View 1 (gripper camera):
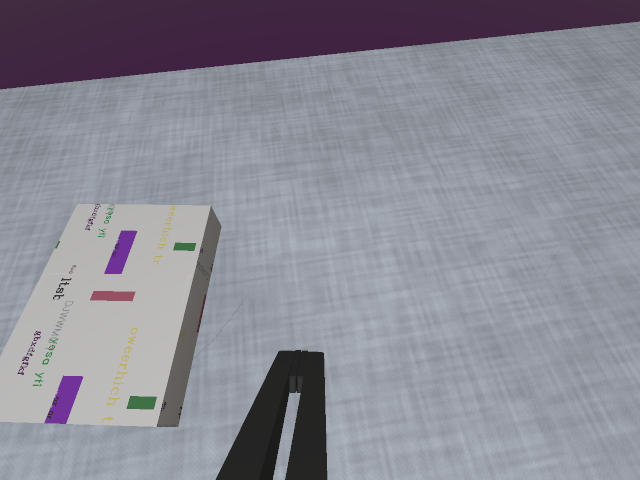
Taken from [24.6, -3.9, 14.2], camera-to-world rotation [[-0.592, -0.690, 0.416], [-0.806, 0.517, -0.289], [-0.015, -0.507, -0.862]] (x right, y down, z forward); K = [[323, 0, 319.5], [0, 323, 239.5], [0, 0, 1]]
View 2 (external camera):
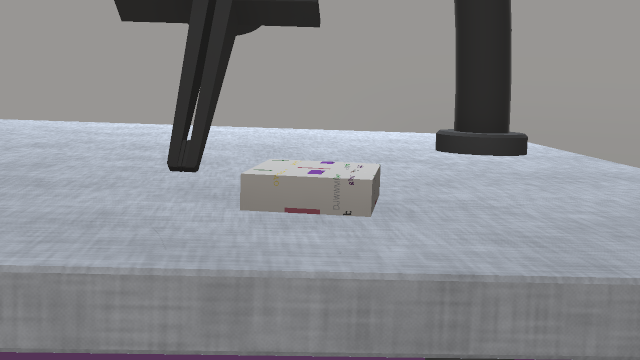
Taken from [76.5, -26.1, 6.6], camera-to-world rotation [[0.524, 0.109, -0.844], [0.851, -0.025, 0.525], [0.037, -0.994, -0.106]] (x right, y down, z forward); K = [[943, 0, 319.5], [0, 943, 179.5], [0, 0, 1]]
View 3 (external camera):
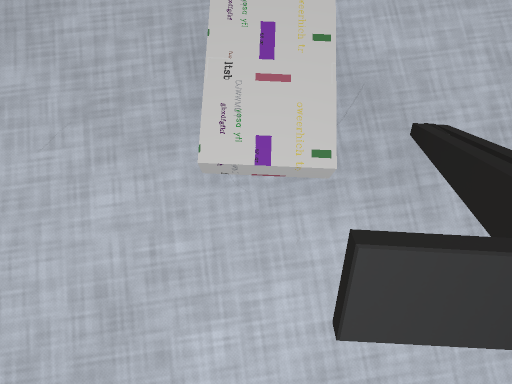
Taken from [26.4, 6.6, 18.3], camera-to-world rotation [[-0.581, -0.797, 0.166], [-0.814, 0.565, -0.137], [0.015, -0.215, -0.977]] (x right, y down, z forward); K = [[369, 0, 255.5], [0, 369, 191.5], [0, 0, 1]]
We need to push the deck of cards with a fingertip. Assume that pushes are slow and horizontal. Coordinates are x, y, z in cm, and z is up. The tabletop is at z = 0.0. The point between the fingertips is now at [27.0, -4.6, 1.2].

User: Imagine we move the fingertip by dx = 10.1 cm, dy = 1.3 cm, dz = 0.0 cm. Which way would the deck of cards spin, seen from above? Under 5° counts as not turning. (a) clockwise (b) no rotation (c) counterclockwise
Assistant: c
